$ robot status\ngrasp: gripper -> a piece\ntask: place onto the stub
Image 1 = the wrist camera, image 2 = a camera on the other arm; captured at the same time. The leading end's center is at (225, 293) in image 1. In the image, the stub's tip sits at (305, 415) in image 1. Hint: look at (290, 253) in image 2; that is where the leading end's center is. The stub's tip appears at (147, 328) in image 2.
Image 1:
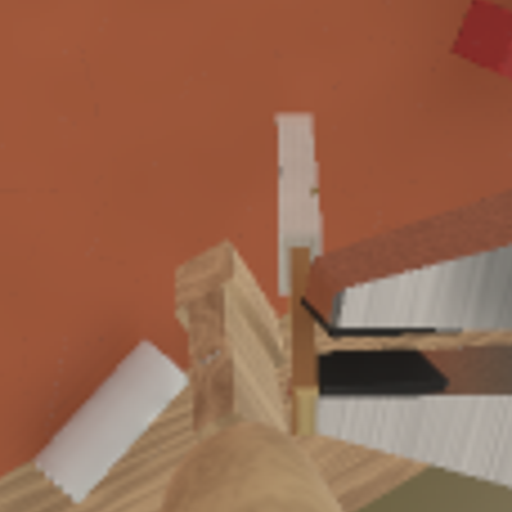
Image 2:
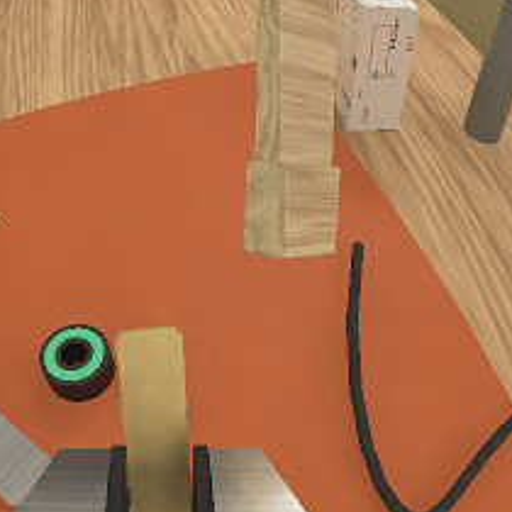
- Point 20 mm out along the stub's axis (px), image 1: (307, 495)
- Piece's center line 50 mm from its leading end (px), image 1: (253, 497)
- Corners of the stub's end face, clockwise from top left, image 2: (121, 329), (170, 324), (173, 327), (122, 331)
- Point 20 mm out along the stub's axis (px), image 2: (136, 178)
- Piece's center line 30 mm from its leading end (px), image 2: (297, 64)
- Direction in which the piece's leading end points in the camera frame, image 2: [-0.01, 0.95, 0.32]
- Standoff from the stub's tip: 8 mm
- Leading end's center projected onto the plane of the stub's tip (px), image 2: (291, 302)
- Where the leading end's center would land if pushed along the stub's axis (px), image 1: (228, 267)
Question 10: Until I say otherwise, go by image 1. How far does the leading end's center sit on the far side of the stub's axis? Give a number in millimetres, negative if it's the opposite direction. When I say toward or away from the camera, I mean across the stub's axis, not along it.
-25
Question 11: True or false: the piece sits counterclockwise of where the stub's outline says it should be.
True.
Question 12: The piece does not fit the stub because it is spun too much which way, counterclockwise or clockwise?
counterclockwise
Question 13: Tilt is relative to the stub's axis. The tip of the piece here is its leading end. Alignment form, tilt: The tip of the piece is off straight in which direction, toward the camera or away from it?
The tip is off straight by 4.5° away from the camera.
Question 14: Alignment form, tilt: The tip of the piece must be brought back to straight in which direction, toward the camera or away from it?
The tip must be brought back 4.5° toward the camera.
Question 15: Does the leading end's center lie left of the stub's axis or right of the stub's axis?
Left
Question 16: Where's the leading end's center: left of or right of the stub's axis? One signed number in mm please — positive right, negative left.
-12
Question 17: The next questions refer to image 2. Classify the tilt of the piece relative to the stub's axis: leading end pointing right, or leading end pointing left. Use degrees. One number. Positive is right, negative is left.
-5.6
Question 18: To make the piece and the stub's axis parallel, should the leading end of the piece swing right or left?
Right
